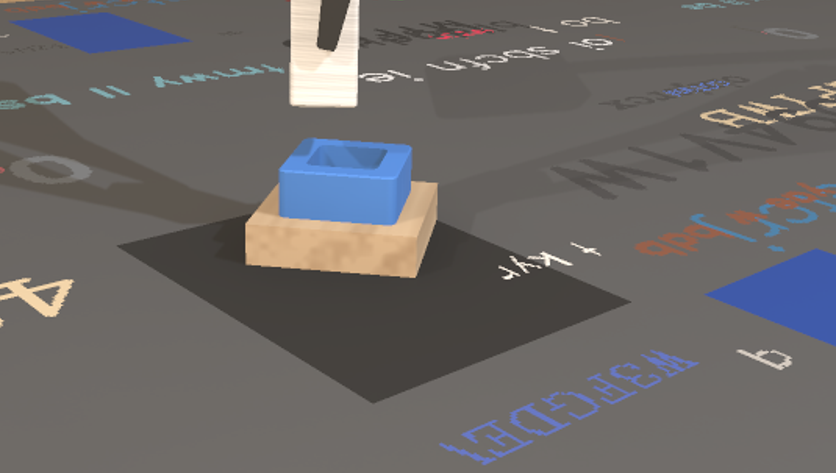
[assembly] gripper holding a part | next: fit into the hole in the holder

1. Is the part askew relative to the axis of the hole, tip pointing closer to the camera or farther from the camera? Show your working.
If it were straight, the part would be seen about 75° from end-on
It's seen about 80° from end-on
Its upper end leans 80 - 75 = 5° farther from the camera, so its tip points closer to the camera
=> closer

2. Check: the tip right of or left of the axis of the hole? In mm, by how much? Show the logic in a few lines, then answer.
Tip at (324, 101), hole at (347, 156)
Gap along the axis ≈ 13.2 mm
Pushed straight in, it lands at (324, 155)
Its miss has a component of 23.9 px left
Scale that way ≈ 4.22 px/mm
Offset = 23.9 / 4.22 = 5.7 mm
=> 5.7 mm left

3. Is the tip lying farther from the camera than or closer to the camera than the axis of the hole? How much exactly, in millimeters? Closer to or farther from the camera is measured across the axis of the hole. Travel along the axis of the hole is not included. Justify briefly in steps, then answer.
Tip at (324, 101), hole at (347, 156)
Gap along the axis ≈ 13.2 mm
Pushed straight in, it lands at (324, 155)
Its miss has a component of 1.2 px farther from the camera
Scale that way ≈ 1.23 px/mm
Offset = 1.2 / 1.23 = 1.0 mm
=> 1.0 mm farther

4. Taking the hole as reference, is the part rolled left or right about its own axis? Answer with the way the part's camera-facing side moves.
right

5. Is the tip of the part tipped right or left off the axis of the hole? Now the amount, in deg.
0°

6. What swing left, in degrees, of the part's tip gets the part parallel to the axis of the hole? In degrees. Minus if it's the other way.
0
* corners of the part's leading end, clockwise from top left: (294, 95), (354, 97), (355, 107), (292, 106)
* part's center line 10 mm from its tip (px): (324, 59)
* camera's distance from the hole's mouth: 28.2 cm
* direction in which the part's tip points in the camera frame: [-0.04, 0.97, 0.24]
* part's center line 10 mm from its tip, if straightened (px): (324, 60)
